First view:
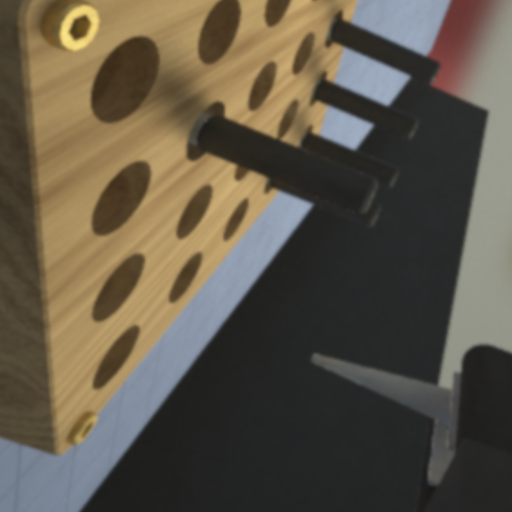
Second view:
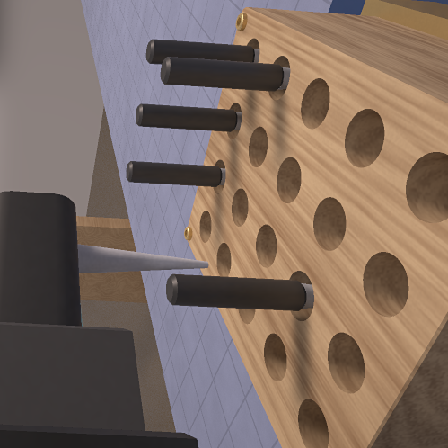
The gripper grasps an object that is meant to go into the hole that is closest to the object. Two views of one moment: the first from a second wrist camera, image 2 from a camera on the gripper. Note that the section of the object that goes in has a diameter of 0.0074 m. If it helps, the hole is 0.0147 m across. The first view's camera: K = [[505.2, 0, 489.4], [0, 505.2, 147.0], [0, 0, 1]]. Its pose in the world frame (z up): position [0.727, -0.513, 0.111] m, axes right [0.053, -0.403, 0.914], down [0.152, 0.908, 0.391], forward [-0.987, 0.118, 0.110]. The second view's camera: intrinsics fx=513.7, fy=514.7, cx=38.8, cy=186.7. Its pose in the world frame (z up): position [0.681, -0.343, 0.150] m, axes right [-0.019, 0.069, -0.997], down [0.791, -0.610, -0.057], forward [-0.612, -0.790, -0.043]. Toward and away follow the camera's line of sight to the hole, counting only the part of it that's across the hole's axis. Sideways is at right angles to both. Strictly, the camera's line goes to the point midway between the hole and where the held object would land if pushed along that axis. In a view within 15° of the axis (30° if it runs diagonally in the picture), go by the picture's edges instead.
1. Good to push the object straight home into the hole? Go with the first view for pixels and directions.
Yes. It's lined up and straight, so push it straight in.
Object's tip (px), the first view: [312, 357]
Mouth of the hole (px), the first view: [119, 286]
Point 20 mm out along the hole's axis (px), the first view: [214, 321]
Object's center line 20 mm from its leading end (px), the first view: [398, 388]
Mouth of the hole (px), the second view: [384, 284]
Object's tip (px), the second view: [207, 264]
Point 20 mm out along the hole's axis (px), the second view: [299, 279]
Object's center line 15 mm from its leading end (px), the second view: [141, 261]
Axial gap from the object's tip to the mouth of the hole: 42 mm
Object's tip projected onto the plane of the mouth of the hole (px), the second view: [384, 273]
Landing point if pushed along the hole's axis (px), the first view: [123, 288]
